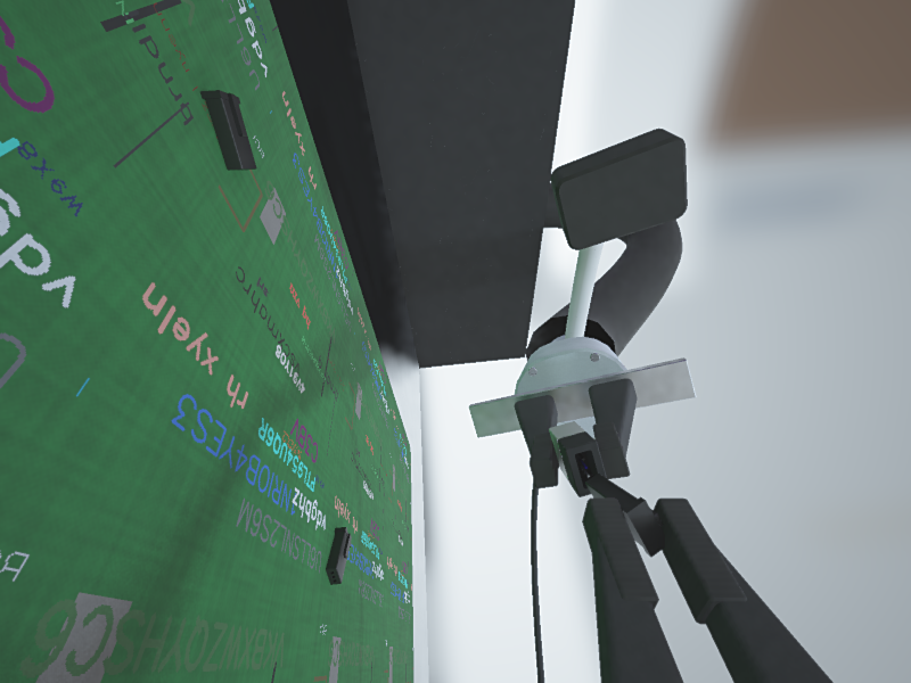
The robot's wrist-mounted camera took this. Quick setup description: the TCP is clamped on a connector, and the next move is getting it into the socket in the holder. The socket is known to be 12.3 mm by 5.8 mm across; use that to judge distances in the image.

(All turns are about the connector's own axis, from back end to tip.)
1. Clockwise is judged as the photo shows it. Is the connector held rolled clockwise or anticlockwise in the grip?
anticlockwise
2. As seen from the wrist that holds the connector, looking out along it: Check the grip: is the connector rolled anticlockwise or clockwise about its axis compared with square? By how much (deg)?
30.0° anticlockwise
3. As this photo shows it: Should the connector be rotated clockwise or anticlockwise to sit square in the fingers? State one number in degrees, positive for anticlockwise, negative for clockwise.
-30.0
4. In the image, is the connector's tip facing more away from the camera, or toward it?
away
